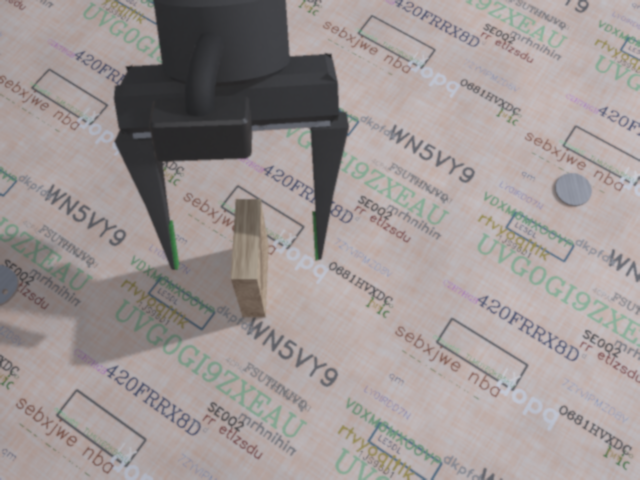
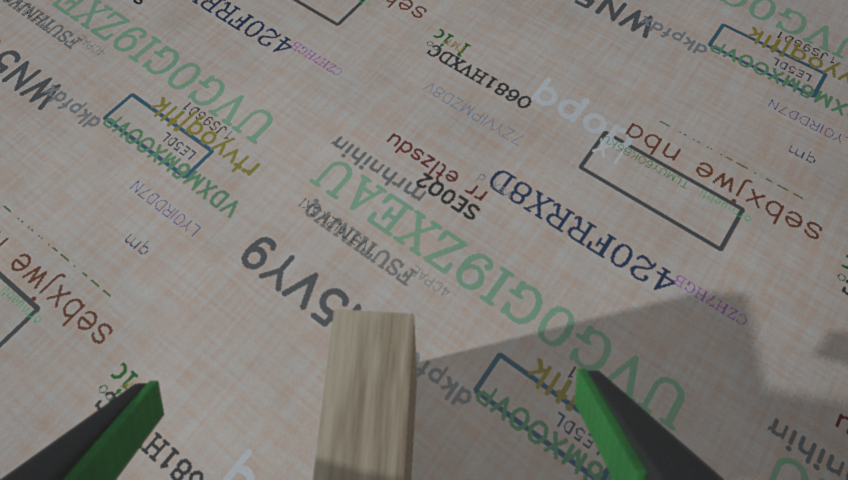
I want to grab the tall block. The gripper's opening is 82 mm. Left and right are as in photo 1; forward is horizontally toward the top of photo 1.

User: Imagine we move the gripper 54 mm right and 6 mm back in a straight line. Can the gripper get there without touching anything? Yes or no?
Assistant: No
